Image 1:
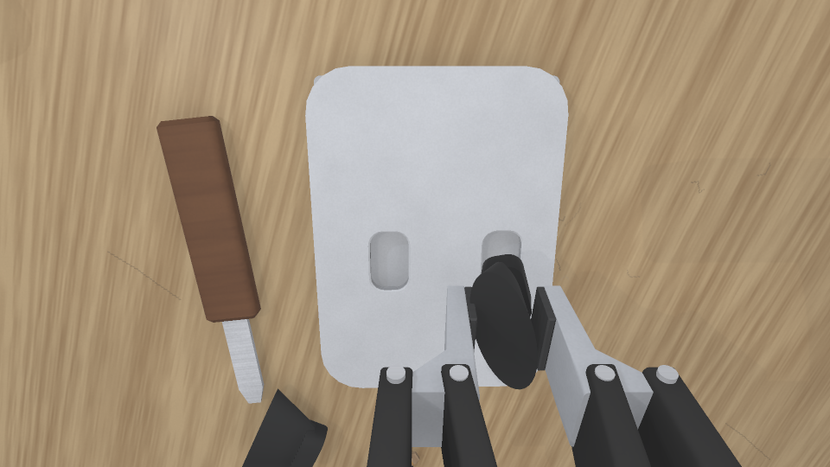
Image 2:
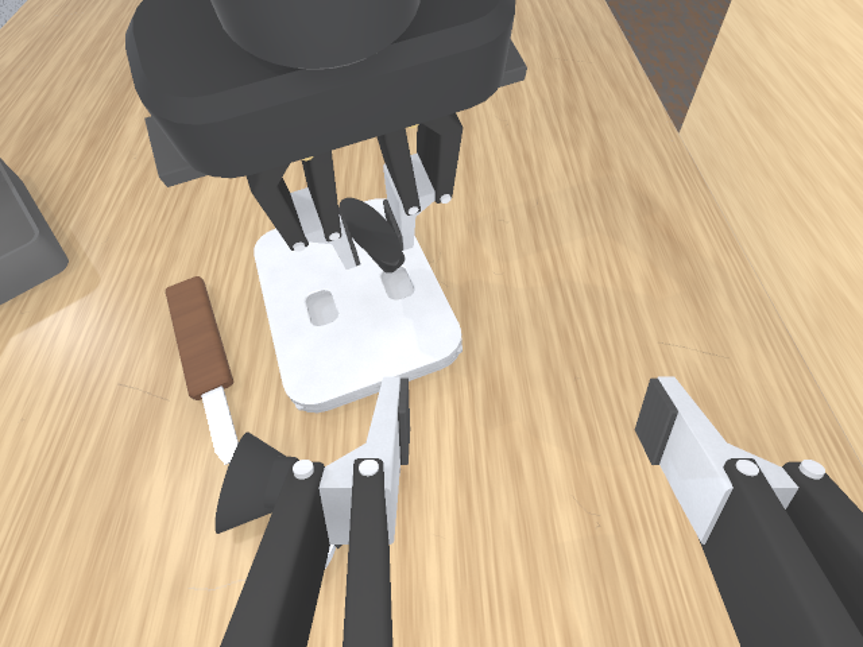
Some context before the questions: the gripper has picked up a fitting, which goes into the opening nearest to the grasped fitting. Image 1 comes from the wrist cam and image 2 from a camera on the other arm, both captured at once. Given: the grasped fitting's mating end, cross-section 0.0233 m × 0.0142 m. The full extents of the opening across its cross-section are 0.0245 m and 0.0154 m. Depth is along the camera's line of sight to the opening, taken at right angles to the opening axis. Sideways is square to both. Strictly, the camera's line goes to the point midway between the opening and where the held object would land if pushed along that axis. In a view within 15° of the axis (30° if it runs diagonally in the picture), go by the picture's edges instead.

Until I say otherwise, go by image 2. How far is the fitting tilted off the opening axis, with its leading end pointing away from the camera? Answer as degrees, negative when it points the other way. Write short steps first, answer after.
If it were straight, the fitting would be seen about 44° from end-on
It's seen about 30° from end-on
Its back end leans 44 - 30 = 14° toward the camera, so its leading end points away from the camera
Answer: +14
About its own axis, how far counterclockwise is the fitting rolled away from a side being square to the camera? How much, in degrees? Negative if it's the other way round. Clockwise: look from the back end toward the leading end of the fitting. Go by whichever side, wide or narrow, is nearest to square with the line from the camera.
+8
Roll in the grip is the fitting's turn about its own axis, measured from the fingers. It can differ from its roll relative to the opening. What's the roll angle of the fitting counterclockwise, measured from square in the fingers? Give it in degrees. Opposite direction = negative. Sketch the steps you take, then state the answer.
Across its leading end, its midline runs from [376, 262] to [395, 246]
Square in the fingers, that would run from [374, 259] to [397, 249]
So it's rolled about 18° counterclockwise
Answer: +18
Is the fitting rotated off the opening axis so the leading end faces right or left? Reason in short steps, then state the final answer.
Leading end at [386, 254]
20 mm back along its center line: [374, 237]
If it were straight, that would be at [380, 227]
The difference has a component of 7.3 px left
At about 2.01 px/mm, that's 7.3 / 2.01 = 3.6 mm
Its back end leans asin(3.6 / 20) = 10° that way, so its leading end points right
Answer: right
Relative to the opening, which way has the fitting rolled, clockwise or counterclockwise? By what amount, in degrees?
counterclockwise, 17°
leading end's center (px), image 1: [506, 281]
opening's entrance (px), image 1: [501, 261]
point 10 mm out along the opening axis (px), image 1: [506, 270]
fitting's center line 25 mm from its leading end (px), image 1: [504, 327]
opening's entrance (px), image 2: [397, 281]
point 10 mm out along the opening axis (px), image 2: [394, 270]
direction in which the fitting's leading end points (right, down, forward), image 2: [0.19, 0.28, 0.94]
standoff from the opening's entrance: 23.3 mm
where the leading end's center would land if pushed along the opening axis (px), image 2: [392, 282]
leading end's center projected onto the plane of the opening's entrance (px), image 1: [494, 259]
